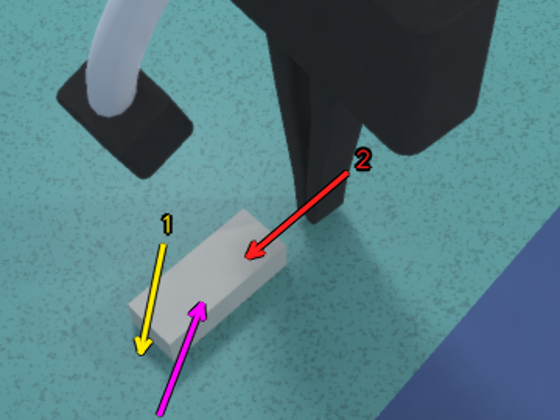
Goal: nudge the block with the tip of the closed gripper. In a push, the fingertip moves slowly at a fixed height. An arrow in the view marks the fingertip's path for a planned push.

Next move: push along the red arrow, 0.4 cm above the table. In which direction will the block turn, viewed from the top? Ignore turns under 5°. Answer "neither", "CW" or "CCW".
neither
